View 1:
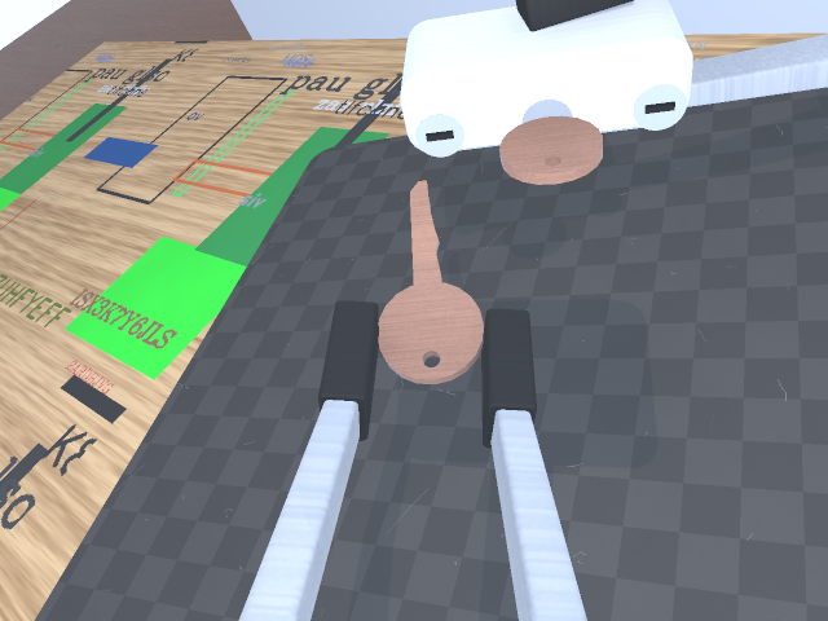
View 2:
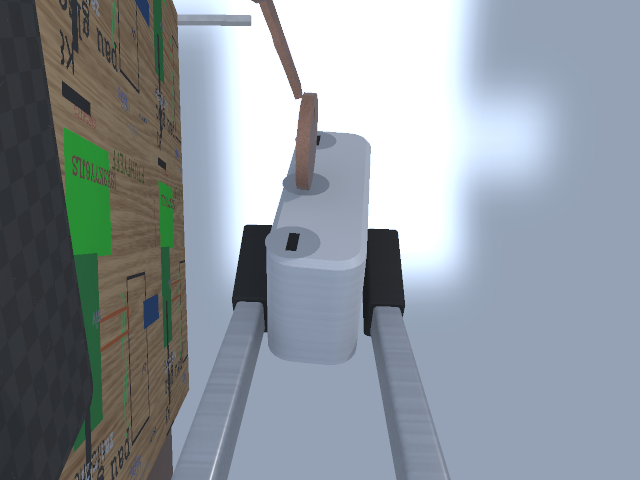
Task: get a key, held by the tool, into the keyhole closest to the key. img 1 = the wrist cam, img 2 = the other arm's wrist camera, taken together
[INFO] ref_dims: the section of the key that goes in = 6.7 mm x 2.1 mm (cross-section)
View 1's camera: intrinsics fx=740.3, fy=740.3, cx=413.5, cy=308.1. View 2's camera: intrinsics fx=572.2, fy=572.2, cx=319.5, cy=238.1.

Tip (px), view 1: (423, 183)
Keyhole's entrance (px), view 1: (439, 136)
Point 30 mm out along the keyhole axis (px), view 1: (436, 207)
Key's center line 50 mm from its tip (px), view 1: (432, 367)
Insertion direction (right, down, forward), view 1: [0.05, -0.71, 0.71]
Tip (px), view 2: (299, 97)
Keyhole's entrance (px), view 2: (315, 140)
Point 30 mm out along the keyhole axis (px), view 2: (319, 40)
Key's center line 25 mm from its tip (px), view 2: (270, 15)
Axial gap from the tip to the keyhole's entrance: 11.3 mm
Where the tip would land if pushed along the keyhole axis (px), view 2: (298, 132)
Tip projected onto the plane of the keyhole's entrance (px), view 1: (425, 158)
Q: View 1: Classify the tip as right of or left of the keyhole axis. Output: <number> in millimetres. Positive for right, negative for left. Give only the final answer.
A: -3.5
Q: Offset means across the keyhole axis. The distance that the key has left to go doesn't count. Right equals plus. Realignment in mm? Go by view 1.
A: 3.5 mm
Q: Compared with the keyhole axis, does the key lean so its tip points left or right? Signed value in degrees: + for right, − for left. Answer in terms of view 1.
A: -6
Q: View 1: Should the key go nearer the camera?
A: Yes
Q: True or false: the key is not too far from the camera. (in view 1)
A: False
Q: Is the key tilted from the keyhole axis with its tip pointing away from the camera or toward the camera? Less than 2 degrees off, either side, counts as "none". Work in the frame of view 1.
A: Toward
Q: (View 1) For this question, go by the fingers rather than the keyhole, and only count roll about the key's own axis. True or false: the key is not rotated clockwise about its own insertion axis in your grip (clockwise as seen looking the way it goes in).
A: True
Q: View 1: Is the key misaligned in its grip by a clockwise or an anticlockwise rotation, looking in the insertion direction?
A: Anticlockwise
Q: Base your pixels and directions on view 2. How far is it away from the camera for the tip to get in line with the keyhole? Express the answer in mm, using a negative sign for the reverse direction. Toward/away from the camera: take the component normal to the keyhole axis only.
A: -5.5
